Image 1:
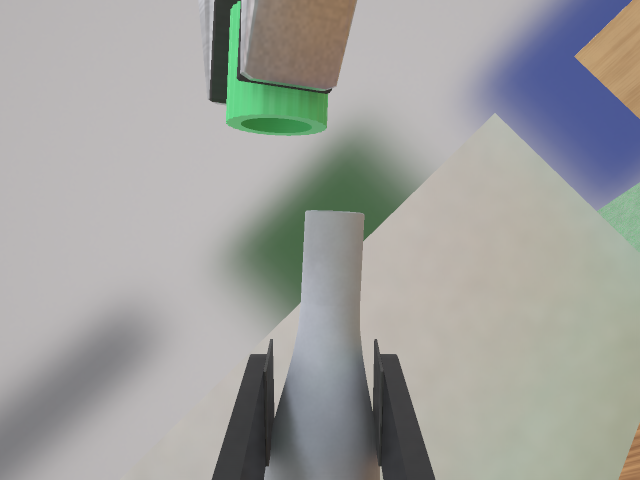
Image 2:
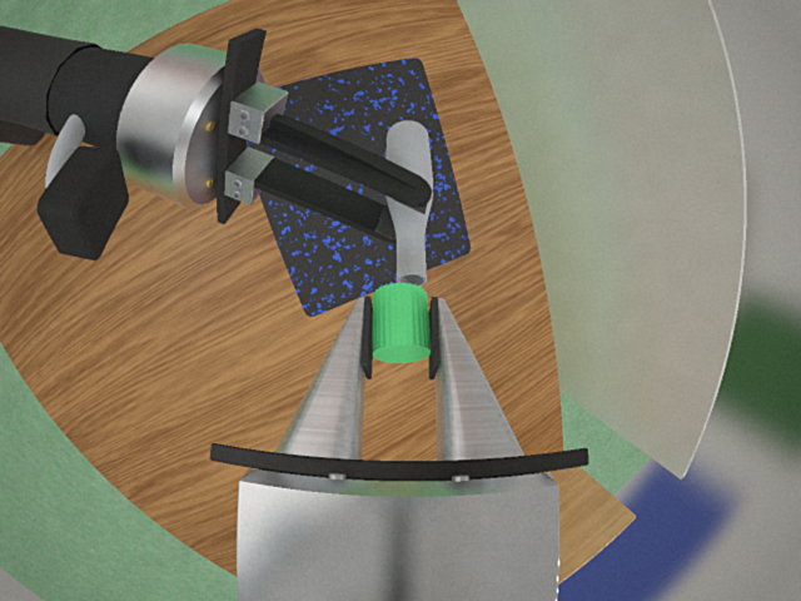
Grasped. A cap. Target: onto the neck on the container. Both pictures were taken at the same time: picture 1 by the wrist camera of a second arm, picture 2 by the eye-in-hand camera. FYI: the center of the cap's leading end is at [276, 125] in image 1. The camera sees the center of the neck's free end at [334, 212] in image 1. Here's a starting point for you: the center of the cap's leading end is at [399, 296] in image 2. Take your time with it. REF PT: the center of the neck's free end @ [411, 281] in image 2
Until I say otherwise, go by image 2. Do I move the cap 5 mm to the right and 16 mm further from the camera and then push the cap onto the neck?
Yes. It's already straight, so go ahead.
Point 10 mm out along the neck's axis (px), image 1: [337, 165]
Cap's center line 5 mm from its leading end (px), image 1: [277, 100]
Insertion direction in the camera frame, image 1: [-0.05, 1.00, 0.00]
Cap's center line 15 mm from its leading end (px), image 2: [401, 335]
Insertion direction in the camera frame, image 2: [0.00, -0.89, 0.46]
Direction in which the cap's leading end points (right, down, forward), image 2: [-0.03, -0.89, 0.46]
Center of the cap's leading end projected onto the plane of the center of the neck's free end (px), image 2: [399, 260]
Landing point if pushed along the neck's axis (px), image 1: [272, 206]
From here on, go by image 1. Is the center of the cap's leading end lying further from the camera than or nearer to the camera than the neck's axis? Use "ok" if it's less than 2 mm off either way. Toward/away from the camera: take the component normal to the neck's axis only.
Nearer
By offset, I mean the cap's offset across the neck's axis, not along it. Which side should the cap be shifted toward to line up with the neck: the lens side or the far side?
the far side
